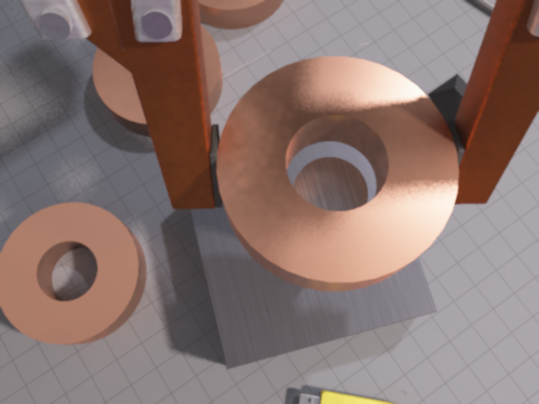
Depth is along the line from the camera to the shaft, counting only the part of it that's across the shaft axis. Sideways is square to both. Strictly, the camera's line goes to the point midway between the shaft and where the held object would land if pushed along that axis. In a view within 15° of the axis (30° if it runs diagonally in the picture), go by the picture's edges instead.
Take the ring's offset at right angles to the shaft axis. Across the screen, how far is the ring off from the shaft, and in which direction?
1 mm to the left
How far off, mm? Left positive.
1 mm
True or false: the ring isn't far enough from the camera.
True
